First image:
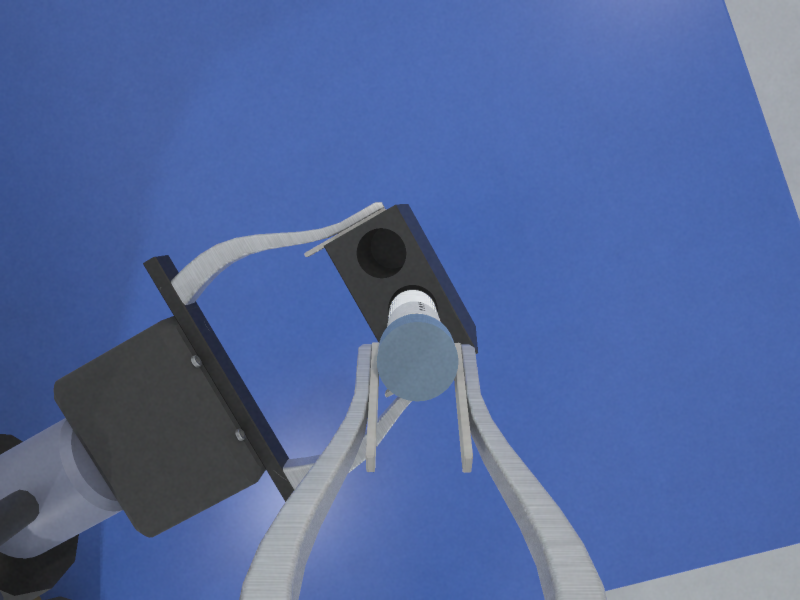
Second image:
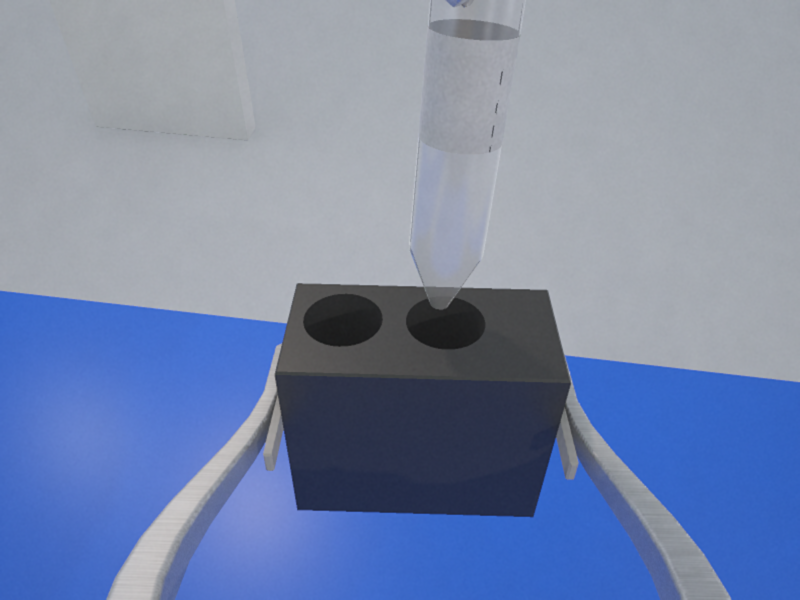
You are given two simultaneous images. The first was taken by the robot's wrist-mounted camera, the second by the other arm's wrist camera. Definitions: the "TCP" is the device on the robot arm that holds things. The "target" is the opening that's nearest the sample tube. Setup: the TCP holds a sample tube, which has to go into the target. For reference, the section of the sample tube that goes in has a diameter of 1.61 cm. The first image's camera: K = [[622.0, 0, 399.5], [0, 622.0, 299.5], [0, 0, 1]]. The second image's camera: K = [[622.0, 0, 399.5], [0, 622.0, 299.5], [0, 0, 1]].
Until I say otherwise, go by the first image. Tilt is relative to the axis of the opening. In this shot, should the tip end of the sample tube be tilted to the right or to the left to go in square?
It should be tilted to the right.

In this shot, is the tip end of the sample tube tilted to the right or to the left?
It's tilted to the left.

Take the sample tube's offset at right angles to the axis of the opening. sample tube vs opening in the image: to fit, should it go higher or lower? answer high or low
low
